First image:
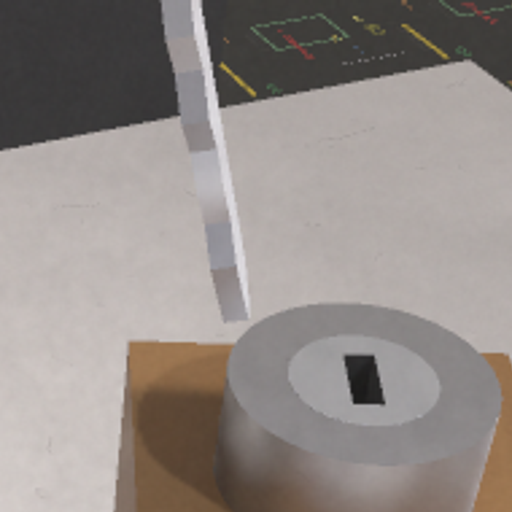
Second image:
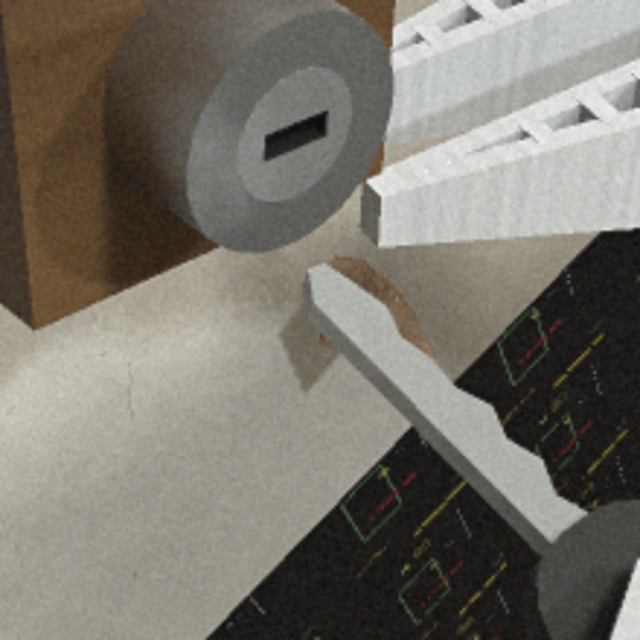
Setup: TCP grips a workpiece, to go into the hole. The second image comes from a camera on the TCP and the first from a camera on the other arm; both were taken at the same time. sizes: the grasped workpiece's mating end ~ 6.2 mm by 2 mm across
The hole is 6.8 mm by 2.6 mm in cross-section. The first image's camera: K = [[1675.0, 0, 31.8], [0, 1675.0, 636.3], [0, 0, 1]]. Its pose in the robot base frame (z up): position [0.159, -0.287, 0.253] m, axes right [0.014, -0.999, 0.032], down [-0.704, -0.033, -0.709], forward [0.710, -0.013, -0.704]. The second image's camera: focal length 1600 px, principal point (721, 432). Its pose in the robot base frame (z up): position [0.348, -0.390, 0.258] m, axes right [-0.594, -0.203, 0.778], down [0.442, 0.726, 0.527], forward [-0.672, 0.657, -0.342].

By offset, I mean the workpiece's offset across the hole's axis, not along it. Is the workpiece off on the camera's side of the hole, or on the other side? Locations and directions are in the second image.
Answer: the other side
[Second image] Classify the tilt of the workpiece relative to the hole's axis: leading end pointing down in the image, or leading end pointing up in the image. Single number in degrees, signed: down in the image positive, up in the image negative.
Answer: -10
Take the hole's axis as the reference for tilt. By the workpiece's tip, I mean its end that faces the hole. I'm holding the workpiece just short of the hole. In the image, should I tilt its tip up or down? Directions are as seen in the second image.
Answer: Down
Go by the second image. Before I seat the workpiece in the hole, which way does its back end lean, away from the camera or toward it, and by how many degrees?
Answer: Away from the camera, by 12 degrees.
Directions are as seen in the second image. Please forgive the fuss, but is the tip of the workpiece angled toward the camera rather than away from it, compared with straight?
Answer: Yes
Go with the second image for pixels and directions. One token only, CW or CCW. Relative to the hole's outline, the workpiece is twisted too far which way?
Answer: CW
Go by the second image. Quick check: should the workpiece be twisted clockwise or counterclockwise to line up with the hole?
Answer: counterclockwise
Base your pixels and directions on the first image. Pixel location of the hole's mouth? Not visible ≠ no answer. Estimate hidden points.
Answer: (363, 379)
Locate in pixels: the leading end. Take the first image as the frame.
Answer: (236, 314)
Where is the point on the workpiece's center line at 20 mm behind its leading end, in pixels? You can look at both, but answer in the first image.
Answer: (194, 84)
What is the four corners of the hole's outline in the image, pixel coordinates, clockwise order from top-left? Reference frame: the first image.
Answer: (342, 354), (374, 355), (385, 405), (352, 404)
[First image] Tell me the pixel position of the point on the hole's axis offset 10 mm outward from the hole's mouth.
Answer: (386, 272)
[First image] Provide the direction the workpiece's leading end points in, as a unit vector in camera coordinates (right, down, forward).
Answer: [0.23, 0.68, 0.70]
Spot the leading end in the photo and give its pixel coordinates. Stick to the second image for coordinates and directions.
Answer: (313, 274)
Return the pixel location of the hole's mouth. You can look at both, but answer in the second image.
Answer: (295, 135)
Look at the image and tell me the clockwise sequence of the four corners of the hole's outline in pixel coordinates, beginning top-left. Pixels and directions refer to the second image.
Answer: (263, 135), (327, 109), (326, 136), (263, 162)
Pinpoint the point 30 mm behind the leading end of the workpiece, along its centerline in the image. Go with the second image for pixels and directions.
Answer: (558, 522)
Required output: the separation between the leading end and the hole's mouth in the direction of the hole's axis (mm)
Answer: 4.6 mm
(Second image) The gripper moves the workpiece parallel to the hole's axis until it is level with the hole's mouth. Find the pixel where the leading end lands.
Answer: (276, 247)
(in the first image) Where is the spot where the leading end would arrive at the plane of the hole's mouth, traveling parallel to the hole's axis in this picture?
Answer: (230, 361)
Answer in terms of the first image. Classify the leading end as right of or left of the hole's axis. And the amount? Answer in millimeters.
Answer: Left, 10.8 mm
